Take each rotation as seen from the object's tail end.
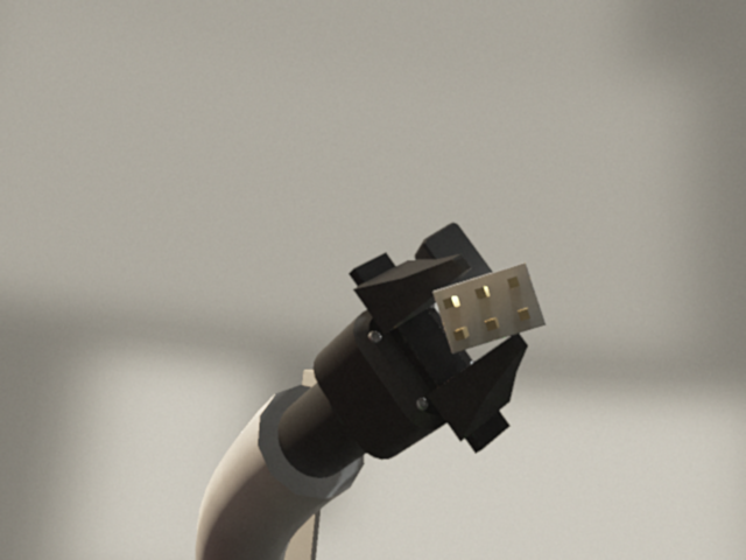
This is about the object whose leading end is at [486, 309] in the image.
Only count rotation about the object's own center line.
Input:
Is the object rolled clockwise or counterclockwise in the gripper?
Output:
counterclockwise
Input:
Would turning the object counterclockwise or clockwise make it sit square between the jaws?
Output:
clockwise
